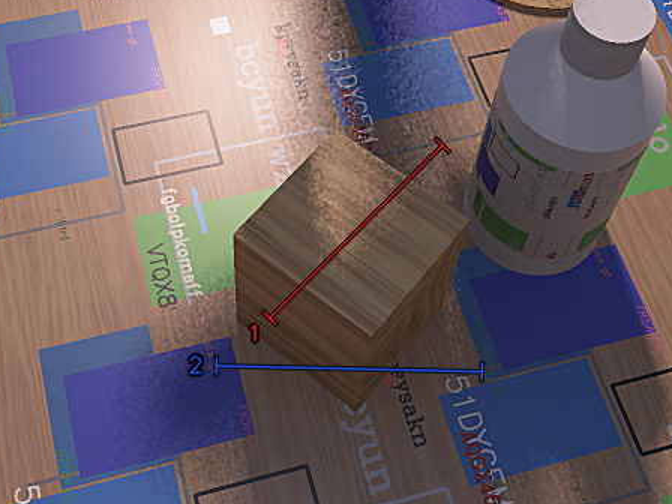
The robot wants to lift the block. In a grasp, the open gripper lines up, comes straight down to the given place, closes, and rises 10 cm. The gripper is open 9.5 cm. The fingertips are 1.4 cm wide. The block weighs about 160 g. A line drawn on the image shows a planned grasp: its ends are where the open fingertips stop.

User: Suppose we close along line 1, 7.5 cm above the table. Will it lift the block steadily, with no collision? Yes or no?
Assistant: No
